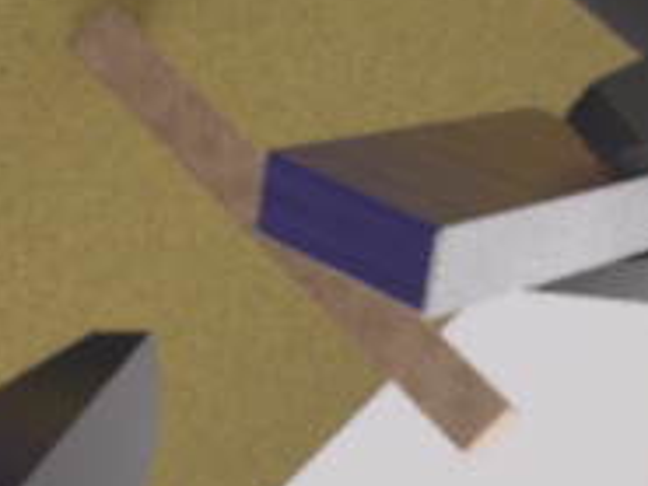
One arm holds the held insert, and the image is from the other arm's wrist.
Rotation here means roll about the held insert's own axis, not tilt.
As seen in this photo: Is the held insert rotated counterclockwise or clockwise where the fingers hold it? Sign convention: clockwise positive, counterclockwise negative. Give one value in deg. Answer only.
-30

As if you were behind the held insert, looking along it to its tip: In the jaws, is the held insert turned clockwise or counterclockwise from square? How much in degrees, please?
Clockwise, 30 degrees
